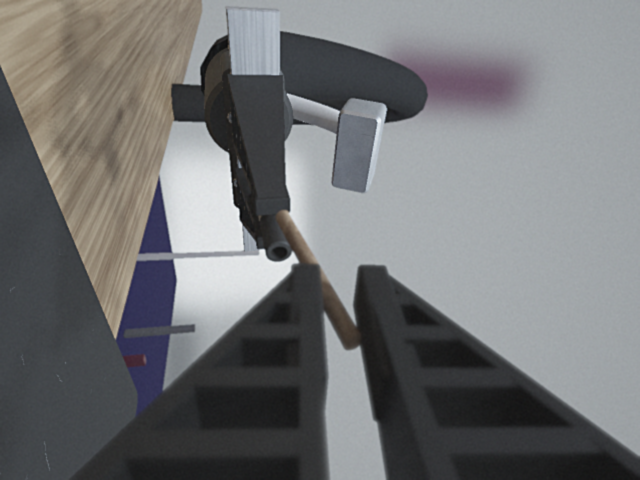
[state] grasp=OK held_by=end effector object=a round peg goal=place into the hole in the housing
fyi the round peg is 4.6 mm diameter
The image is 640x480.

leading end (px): [282, 216]
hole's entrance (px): [279, 253]
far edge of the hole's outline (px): [280, 259]
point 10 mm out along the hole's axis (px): [283, 273]
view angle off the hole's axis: 42 degrees
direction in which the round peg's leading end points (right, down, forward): [-0.37, -0.57, 0.73]
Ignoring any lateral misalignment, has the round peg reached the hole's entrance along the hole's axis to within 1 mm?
yes
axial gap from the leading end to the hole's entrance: 1 mm
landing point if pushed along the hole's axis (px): [282, 215]
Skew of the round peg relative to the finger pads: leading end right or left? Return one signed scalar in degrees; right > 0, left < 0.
-20
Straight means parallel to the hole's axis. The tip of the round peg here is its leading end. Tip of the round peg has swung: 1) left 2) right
1
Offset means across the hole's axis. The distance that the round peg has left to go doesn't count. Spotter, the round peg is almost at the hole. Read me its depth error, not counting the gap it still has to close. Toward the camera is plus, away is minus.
+15 mm
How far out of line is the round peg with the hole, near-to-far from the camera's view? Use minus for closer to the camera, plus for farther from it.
-15 mm
